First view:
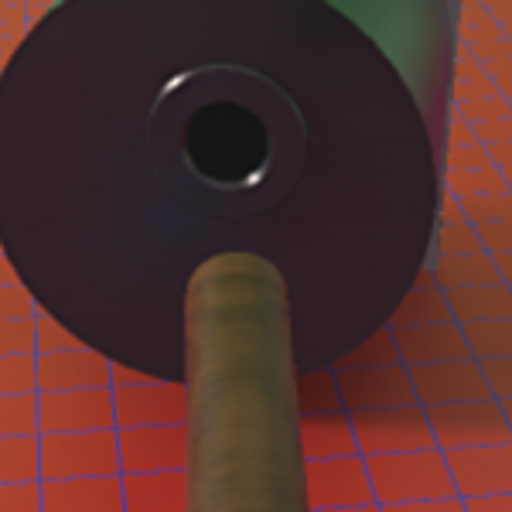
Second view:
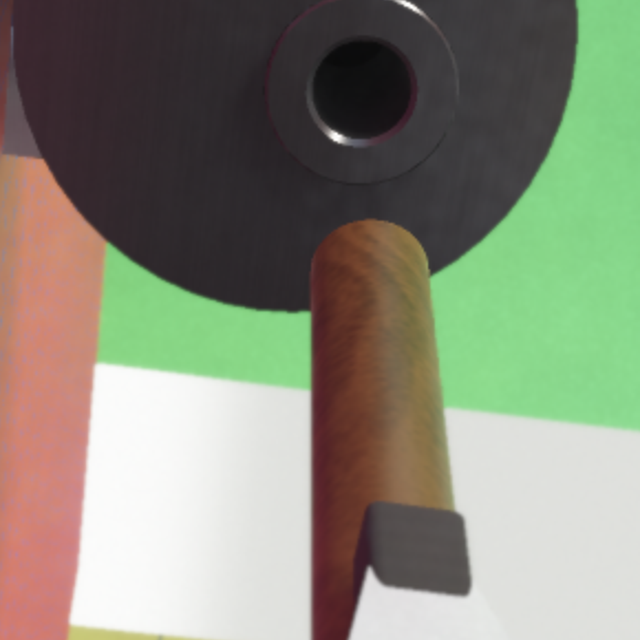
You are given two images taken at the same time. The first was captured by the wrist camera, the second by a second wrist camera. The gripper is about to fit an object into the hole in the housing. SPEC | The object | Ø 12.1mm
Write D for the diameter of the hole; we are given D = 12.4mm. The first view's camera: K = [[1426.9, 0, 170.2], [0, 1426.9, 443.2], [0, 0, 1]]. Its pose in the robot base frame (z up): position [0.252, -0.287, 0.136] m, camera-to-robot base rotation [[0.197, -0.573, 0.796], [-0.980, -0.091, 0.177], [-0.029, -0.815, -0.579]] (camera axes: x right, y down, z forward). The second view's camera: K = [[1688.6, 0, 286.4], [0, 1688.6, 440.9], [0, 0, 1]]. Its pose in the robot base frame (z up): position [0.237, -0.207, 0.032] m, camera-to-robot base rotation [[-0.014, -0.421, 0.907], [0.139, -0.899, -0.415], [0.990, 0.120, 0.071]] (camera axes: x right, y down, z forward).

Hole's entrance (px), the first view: (226, 145)
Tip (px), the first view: (236, 296)
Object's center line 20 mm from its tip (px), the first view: (241, 386)
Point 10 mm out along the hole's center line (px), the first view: (214, 174)
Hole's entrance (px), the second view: (361, 91)
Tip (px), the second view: (369, 272)
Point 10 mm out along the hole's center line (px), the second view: (366, 111)
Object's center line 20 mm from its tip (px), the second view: (375, 379)
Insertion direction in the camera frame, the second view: [-0.01, -0.42, 0.91]
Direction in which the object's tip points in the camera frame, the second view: [0.01, -0.58, 0.81]
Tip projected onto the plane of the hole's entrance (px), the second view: (349, 158)
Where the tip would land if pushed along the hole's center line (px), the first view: (284, 150)
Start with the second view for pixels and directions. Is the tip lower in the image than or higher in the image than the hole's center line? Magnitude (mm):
8.5 mm lower
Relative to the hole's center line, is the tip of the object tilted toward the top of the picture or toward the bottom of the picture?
Up
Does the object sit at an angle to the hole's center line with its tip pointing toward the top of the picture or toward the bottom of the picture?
Up
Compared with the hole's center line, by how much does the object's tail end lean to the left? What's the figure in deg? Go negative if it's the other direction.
+1.5
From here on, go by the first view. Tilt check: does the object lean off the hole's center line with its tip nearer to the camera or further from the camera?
Further
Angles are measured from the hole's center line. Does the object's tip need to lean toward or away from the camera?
It needs to lean toward the camera.
